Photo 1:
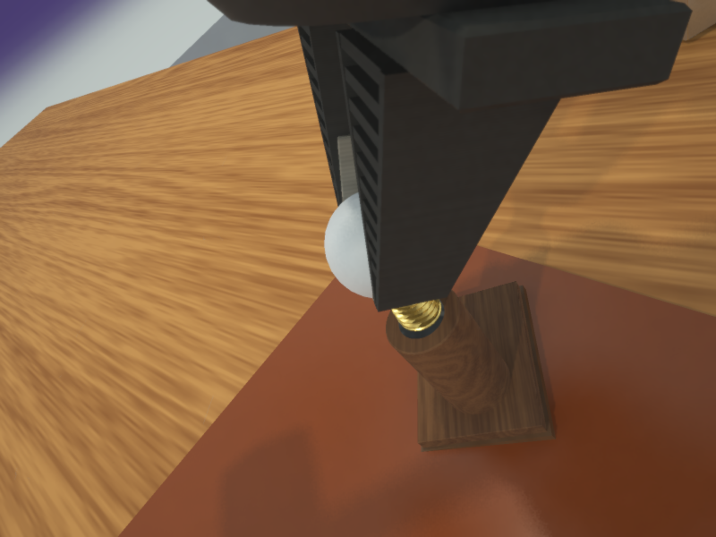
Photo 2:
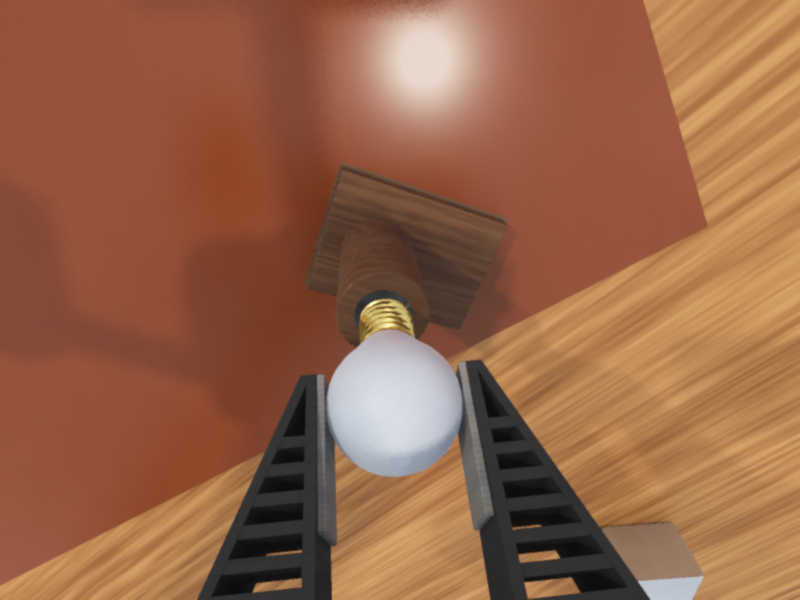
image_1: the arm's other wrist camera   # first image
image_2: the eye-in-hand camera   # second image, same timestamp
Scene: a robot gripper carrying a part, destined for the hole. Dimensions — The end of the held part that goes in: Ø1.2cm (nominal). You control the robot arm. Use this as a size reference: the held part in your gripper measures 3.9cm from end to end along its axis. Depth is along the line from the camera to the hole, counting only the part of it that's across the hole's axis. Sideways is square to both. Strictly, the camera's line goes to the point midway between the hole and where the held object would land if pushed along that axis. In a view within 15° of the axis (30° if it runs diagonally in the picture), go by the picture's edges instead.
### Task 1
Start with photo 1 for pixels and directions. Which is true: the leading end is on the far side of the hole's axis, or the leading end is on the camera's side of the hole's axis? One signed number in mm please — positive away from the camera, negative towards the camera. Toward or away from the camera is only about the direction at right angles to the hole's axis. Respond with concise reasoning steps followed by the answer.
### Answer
Photo 1: leading end at (420, 313), hole at (420, 316)
Photo 2: leading end at (385, 319), hole at (383, 316)
Let g be the gap along the axis, d the offset away from photo 1's camera, and s the offset to the right in photo 1
s ≈ 0.5 mm
In photo 1 it looks 0.7 mm out along the axis: 0.67 g + 0.74 d = 0.7
In photo 2 it looks 0.4 mm across the axis (right is positive): 0.99 d + 0.14 s = 0.4
Solving: g = 0.7 mm, d = 0.3 mm
=> +0.3
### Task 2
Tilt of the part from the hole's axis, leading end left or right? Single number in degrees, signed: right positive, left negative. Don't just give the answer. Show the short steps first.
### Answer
Leading end at (420, 313)
30 mm back along its center line: (373, 233)
If it were straight, that would be at (359, 242)
The difference has a component of 15.7 px right
At about 4.56 px/mm, that's 15.7 / 4.56 = 3.4 mm
Its rear end leans asin(3.4 / 30) = 7° that way, so its leading end points left
=> -7
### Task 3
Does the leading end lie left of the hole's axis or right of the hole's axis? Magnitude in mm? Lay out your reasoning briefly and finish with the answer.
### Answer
Leading end at (420, 313), hole at (420, 316)
Gap along the axis ≈ 0.7 mm
Pushed straight in, it lands at (421, 314)
Its miss has a component of 1.8 px right
Scale that way ≈ 3.84 px/mm
Offset = 1.8 / 3.84 = 0.5 mm
=> 0.5 mm right
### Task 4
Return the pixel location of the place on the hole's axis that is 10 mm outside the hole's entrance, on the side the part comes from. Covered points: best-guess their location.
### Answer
(402, 295)
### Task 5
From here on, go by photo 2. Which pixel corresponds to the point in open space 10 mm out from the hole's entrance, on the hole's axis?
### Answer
(385, 338)
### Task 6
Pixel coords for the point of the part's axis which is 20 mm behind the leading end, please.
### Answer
(391, 379)
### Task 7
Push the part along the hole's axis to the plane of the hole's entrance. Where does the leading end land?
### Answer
(385, 317)
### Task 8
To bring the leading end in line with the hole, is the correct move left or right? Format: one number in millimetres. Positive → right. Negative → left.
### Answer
-0.4
